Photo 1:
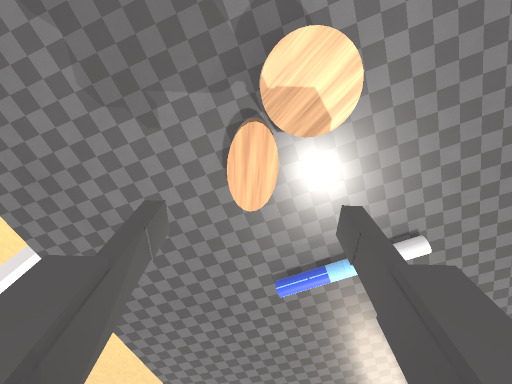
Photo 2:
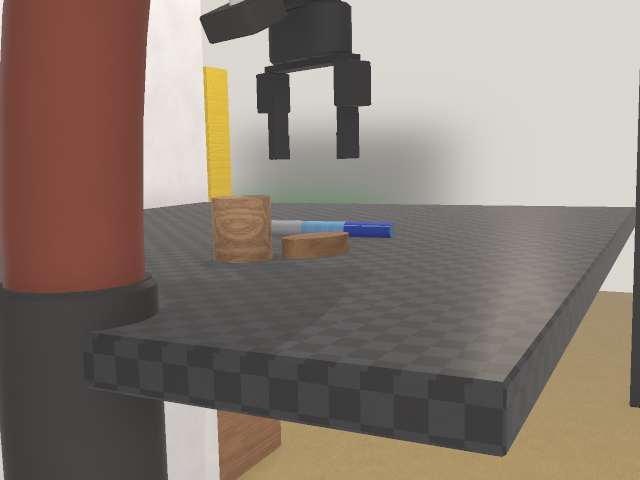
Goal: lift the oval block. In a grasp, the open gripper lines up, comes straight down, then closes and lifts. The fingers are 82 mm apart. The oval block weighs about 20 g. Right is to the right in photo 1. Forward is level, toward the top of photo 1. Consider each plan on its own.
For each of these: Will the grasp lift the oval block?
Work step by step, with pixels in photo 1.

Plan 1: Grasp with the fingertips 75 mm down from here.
Open fingertips: (200, 163) and (308, 166)
Their height above the table: 8 mm
Way in: clear.
The fingers overlap it by 8 mm from their tips.
Width at the pads: 36 mm
Once gripped, the pads press on it head-on.
Weight: about 20 g
Center of mass: (252, 166), 1 mm horizontally from the middle of where it's gripped
The pads can hold that.
Answer: Yes.

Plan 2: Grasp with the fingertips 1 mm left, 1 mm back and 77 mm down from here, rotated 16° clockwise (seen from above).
Open fingertips: (201, 149) and (303, 181)
Their height above the table: 6 mm
Way in: clear.
The fingers overlap it by 10 mm from their tips.
Width at the pads: 38 mm
Once gripped, the pads press on it head-on.
Weight: about 20 g
Center of mass: (252, 166), 0 mm horizontally from the middle of where it's gripped
The pads can hold that.
Answer: Yes.
